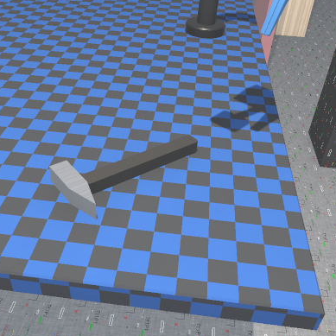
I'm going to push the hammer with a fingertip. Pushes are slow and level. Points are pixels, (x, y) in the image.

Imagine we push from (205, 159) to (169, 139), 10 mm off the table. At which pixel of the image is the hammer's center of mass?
(81, 183)

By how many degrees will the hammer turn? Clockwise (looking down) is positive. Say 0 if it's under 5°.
-15
